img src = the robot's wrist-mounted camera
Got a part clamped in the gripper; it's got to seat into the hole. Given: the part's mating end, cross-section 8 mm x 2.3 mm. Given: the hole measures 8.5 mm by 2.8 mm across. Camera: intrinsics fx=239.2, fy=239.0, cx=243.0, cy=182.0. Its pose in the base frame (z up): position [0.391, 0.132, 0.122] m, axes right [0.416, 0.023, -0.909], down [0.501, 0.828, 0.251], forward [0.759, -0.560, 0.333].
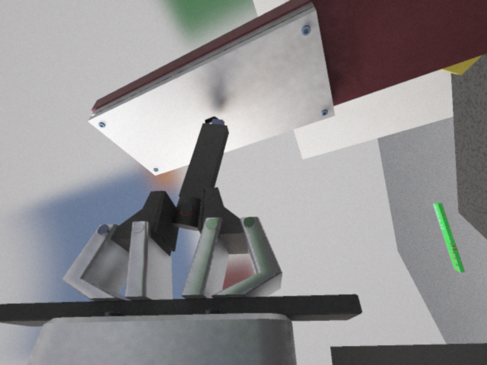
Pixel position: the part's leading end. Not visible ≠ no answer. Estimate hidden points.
[218, 120]
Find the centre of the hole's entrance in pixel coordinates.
[210, 120]
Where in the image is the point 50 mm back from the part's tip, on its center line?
[195, 198]
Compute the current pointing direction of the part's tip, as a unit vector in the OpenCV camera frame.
[0.20, -0.90, 0.39]
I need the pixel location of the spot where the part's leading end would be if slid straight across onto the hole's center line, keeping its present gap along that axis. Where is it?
[210, 123]
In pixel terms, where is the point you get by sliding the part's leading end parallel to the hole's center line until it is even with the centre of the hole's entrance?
[218, 117]
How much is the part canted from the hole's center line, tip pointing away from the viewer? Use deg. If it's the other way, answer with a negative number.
-14
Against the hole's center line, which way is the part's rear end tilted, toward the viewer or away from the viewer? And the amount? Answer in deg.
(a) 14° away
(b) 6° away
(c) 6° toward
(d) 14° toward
a
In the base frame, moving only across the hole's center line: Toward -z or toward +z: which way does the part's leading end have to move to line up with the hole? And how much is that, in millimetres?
+z, 5 mm
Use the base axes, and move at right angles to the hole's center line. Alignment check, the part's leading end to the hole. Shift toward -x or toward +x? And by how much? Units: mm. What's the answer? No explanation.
0 mm
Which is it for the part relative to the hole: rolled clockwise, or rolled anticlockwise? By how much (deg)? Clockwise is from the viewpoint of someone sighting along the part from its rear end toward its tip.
Clockwise, 19°
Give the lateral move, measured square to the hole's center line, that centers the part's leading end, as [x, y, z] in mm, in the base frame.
[0.0, 0.0, 5.4]
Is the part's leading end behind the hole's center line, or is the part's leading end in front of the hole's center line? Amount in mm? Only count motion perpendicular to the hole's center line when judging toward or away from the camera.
In front, 3 mm
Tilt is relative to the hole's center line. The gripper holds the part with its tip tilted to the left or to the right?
The tip is tilted to the right.
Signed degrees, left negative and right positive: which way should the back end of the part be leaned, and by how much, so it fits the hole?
+9°
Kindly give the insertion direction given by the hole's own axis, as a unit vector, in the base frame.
[0.04, -1.00, 0.00]
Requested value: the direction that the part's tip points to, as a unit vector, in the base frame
[-0.07, -0.96, -0.27]
